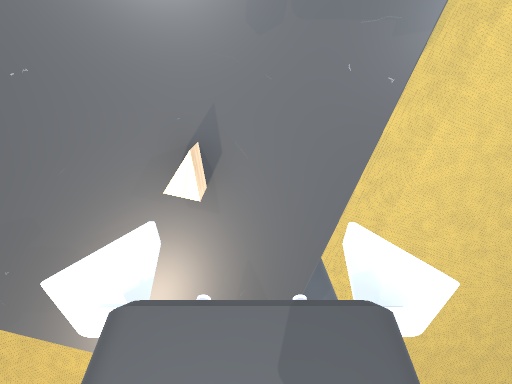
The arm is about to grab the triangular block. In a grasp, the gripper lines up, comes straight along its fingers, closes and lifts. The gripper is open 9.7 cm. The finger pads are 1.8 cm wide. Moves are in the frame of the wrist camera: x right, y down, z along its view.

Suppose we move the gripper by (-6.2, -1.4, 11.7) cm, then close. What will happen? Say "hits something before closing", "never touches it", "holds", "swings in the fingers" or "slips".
never touches it

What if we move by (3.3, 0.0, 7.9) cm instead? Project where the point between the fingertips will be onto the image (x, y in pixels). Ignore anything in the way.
(295, 218)

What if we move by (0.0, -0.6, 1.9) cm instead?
(252, 217)

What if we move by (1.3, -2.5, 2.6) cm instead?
(274, 184)

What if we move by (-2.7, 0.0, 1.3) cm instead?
(203, 229)
